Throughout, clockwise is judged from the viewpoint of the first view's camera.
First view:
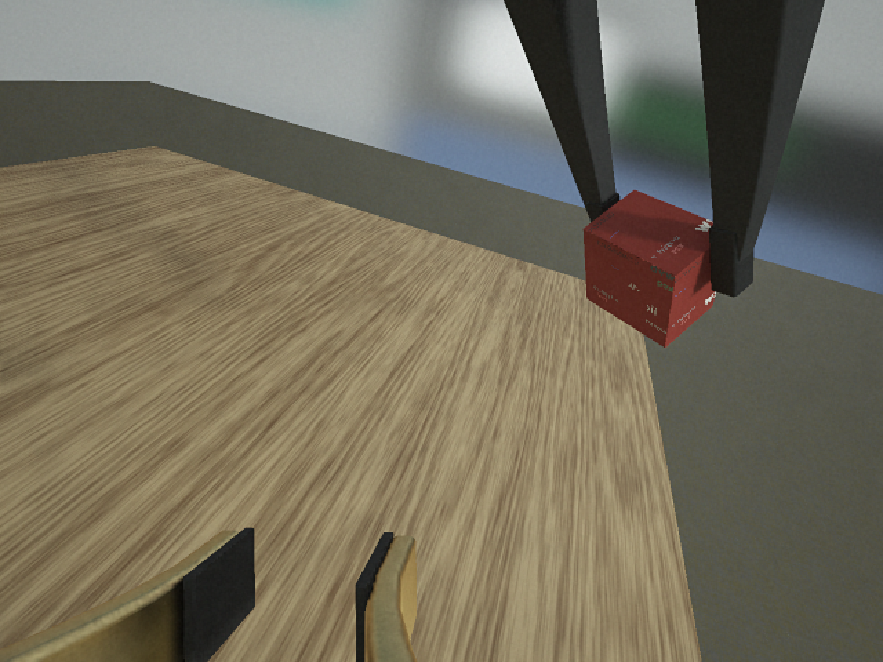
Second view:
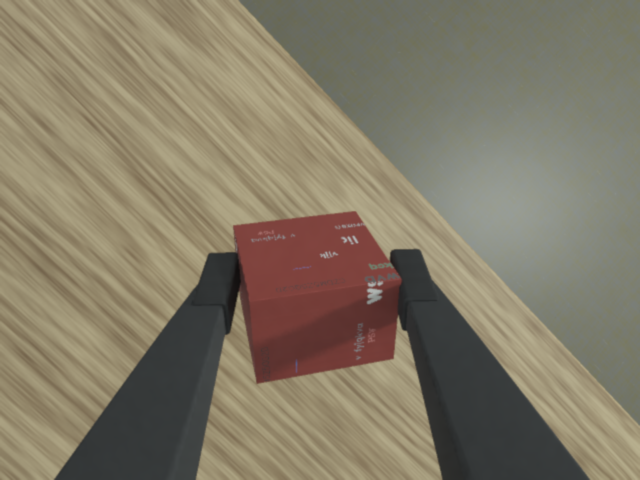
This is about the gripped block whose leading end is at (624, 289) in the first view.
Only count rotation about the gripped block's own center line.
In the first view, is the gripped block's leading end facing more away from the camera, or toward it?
toward
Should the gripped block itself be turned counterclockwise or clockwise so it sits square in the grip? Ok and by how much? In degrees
13° counterclockwise
